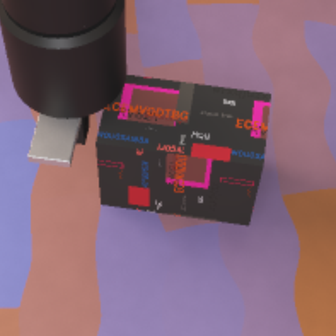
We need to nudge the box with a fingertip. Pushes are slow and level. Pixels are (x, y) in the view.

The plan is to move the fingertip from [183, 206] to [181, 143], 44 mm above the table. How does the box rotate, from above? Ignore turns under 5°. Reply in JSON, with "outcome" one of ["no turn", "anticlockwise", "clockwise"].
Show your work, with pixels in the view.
In the view, it goes mostly up.
The center of mass is at [182, 151]. Projected to the push's height, it's at [183, 143].
The push's line passes through the center of mass.
Pushing up, through the center of mass, slides it with almost no turn.
Answer: {"outcome": "no turn"}
